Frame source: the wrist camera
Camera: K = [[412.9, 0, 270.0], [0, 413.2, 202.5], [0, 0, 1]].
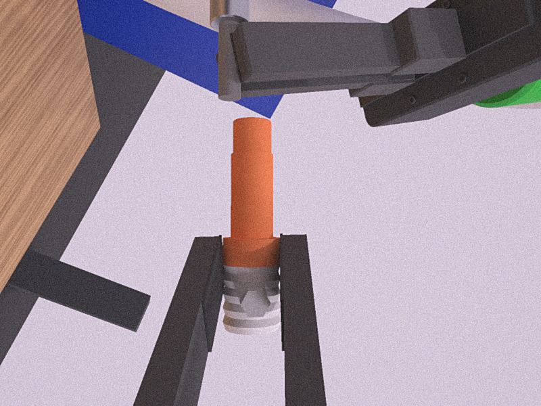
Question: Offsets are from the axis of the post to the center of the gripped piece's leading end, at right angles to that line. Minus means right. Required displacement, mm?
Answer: 9 mm
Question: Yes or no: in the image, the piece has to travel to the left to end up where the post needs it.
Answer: Yes
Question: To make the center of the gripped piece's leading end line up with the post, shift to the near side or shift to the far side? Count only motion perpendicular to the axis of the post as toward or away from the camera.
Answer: Far side
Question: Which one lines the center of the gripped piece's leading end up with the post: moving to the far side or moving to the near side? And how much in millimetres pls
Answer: Far side, 9 mm
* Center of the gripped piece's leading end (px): x=252, y=121
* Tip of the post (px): x=229, y=98
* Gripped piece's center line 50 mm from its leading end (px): x=251, y=249
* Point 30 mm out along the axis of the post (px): x=229, y=170
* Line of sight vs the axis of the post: 74 degrees
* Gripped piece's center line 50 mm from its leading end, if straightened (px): x=251, y=249
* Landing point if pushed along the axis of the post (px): x=252, y=92
